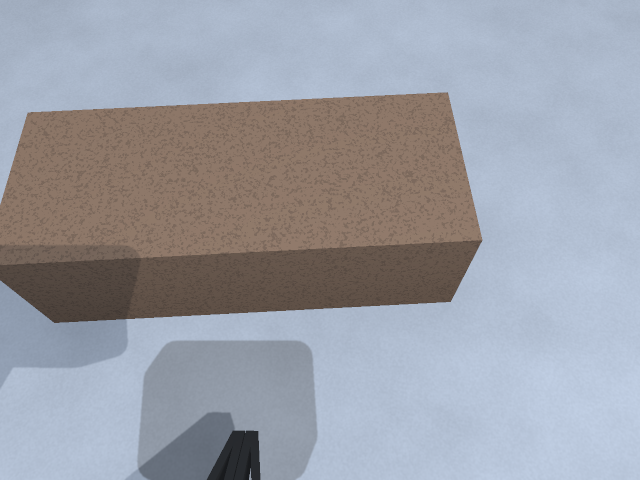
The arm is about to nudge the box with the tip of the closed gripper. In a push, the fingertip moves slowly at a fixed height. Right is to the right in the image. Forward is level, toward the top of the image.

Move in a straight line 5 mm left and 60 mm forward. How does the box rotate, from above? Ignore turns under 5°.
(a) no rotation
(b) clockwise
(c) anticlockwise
a
